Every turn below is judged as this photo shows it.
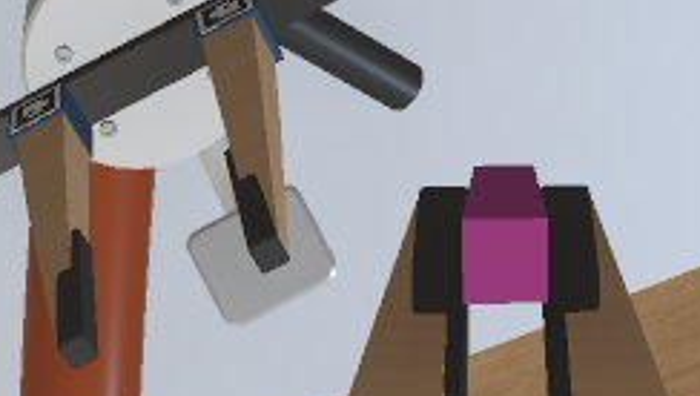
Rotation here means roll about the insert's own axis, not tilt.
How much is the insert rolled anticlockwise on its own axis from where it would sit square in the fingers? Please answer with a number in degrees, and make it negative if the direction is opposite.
0
